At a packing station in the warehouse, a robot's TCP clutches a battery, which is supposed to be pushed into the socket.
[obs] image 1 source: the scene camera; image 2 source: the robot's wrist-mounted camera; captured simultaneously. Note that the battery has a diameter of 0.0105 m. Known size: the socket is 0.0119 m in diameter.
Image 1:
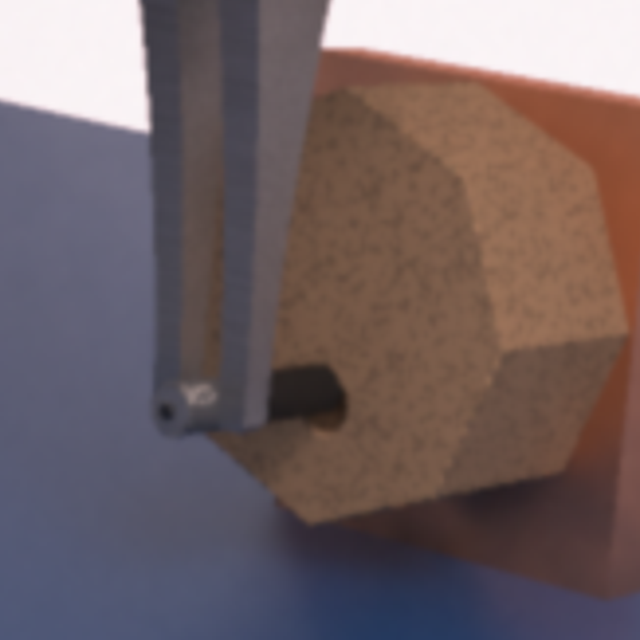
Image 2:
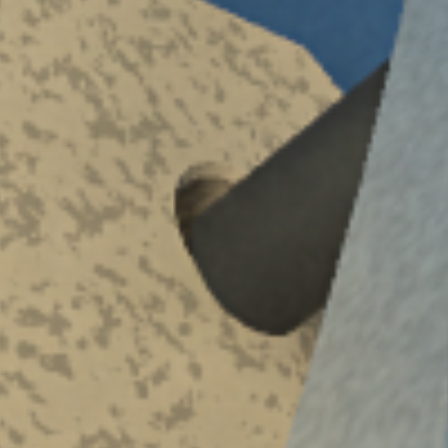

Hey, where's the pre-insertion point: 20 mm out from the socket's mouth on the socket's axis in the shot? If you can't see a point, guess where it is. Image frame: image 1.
(255, 414)
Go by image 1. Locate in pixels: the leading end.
(322, 388)
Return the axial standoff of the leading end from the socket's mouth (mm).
0
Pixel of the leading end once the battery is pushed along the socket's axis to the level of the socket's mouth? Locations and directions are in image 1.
(323, 388)
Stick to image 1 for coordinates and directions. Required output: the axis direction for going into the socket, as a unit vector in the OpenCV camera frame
[0.58, -0.12, 0.81]
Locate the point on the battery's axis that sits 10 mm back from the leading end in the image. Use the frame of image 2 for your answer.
(343, 194)
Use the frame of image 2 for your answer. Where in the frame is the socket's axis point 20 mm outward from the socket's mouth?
(444, 83)
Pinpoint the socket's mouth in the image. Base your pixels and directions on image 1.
(323, 404)
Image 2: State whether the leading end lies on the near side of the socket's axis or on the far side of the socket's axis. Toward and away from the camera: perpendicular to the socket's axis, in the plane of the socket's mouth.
Near side
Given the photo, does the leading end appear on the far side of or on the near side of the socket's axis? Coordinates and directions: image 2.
Near side
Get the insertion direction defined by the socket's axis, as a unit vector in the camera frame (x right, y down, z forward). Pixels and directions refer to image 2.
[-0.72, 0.60, 0.35]
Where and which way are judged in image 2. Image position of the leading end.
(245, 273)
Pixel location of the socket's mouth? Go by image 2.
(247, 242)
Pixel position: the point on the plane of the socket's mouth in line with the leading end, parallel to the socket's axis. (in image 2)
(244, 274)
